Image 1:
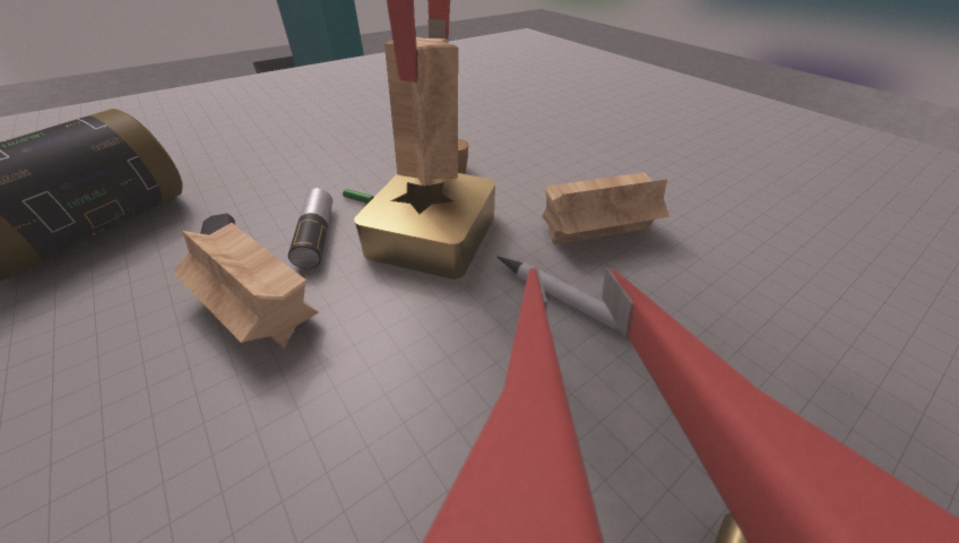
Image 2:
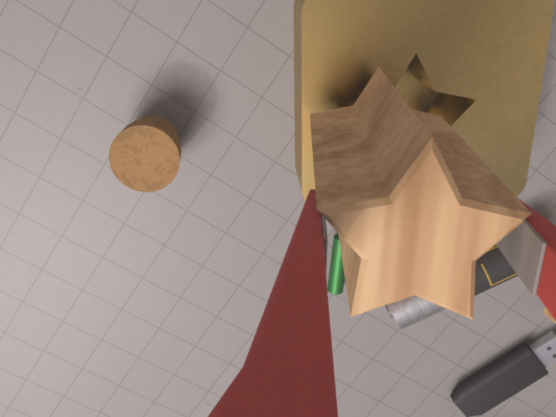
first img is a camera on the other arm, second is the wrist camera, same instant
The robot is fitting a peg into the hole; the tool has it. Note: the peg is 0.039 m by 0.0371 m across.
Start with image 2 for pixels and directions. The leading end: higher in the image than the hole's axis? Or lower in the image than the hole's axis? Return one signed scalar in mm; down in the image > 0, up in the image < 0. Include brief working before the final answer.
Leading end at (373, 134), hole at (411, 122)
Gap along the axis ≈ 8.4 mm
Pushed straight in, it lands at (367, 127)
Its miss has a component of 4.2 px down in the image
Scale that way ≈ 3.08 px/mm
Offset = 4.2 / 3.08 = 1.4 mm
Final answer: 1.4

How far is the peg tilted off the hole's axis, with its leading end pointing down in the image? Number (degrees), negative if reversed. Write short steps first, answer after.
Leading end at (373, 134)
50 mm back along its center line: (399, 195)
If it were straight, that would be at (420, 195)
The difference has a component of 0.7 px up in the image
At about 4.15 px/mm, that's 0.7 / 4.15 = 0.2 mm
Its back end leans asin(0.2 / 50) = 0° that way
Final answer: 0

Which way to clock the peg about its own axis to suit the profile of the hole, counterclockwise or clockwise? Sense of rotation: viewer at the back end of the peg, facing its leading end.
counterclockwise

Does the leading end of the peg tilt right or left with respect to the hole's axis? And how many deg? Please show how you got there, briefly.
Leading end at (373, 134)
50 mm back along its center line: (399, 195)
If it were straight, that would be at (420, 195)
The difference has a component of 20.3 px left
At about 4.39 px/mm, that's 20.3 / 4.39 = 4.6 mm
Its back end leans asin(4.6 / 50) = 5° that way, so its leading end points right
Final answer: right, 5°

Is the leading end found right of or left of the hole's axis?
left

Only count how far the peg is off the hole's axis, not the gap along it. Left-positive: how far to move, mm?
-13.9 mm
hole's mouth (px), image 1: (422, 195)
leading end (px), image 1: (428, 173)
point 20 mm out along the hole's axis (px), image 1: (419, 167)
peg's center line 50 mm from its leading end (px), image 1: (425, 91)
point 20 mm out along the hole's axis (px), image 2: (430, 140)
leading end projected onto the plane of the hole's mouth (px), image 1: (429, 184)

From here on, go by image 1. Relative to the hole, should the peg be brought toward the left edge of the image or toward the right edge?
It should be brought toward the left edge.

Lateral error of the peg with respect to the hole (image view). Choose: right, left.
Right

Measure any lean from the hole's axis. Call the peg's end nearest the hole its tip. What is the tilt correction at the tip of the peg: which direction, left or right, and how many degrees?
Right, 3°

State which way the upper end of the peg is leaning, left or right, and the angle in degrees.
Right, 3 degrees

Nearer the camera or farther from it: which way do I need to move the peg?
Nearer the camera.

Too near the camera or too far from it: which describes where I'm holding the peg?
Too far from it.
